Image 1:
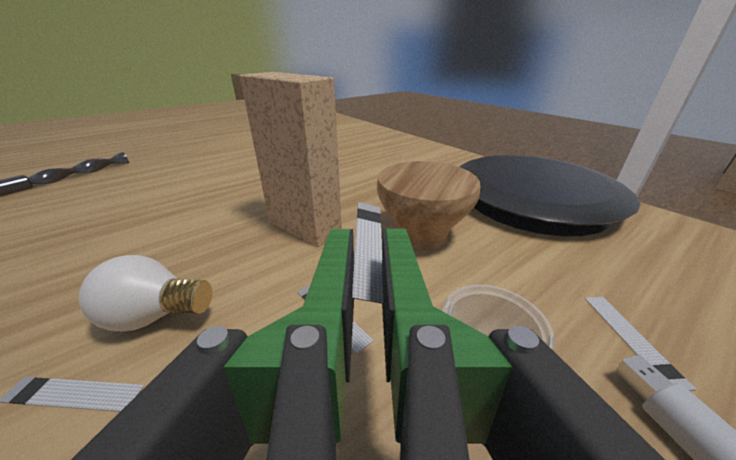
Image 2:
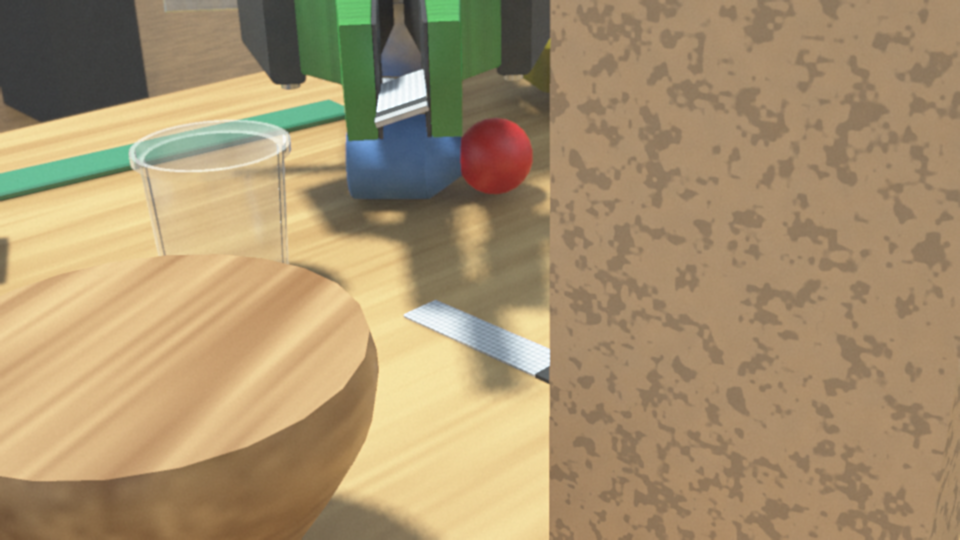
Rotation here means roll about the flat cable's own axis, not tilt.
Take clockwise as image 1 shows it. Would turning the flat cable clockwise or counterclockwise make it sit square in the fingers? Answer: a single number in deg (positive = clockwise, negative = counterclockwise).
-16.1

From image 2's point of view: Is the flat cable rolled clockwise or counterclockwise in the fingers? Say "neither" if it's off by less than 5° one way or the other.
Counterclockwise

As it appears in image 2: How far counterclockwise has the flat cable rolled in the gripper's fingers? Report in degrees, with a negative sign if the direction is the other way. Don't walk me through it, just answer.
+16.1
